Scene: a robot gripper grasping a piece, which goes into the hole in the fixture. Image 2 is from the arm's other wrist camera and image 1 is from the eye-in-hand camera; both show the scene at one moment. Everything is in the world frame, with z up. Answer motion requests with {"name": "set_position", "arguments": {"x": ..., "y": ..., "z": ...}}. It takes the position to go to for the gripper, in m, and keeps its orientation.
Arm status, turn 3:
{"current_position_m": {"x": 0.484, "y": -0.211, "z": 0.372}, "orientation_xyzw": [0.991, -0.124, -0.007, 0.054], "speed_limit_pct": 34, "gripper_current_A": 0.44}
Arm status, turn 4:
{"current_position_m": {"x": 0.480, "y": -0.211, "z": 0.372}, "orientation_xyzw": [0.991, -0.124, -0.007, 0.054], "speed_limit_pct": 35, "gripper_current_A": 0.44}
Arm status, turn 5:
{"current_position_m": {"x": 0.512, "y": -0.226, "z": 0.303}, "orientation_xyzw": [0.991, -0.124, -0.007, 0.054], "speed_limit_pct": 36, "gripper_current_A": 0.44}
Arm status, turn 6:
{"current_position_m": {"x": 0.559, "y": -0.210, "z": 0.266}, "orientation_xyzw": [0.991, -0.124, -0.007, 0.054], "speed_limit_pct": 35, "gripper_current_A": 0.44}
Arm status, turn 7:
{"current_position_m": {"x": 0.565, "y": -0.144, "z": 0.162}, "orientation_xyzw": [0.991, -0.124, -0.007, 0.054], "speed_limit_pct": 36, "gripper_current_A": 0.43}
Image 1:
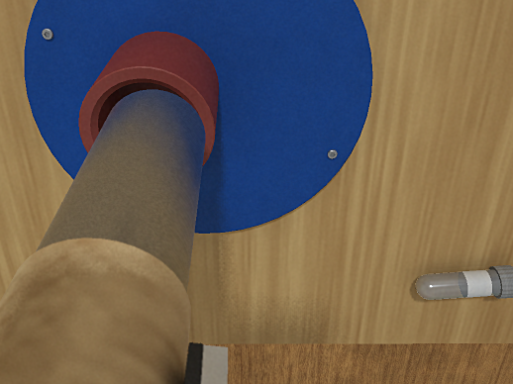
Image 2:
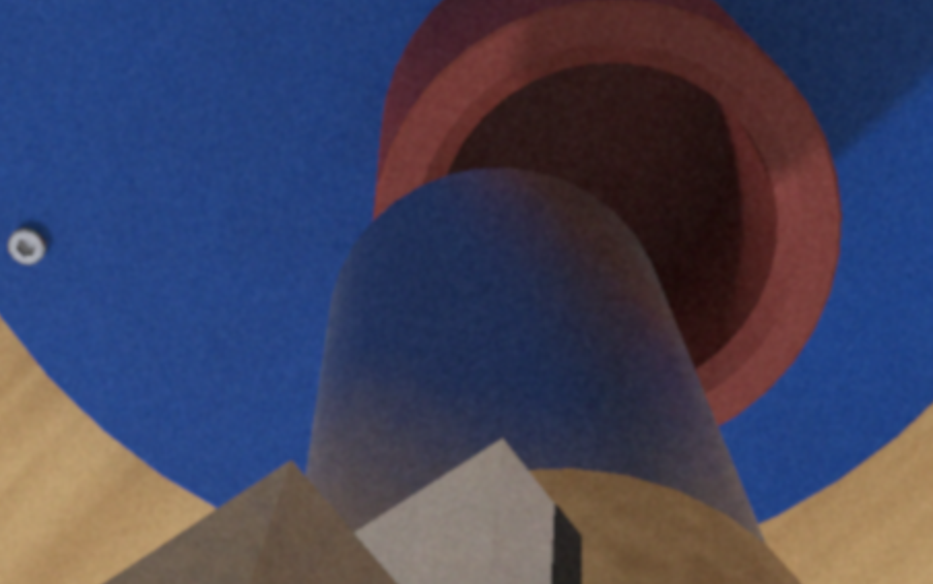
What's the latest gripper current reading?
0.43 A
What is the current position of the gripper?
{"x": 0.565, "y": -0.144, "z": 0.162}
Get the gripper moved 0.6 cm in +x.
{"name": "set_position", "arguments": {"x": 0.571, "y": -0.144, "z": 0.162}}
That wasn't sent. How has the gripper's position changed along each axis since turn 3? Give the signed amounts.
{"x": 0.081, "y": 0.067, "z": -0.210}
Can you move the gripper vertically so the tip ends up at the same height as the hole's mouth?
{"name": "set_position", "arguments": {"x": 0.565, "y": -0.144, "z": 0.140}}
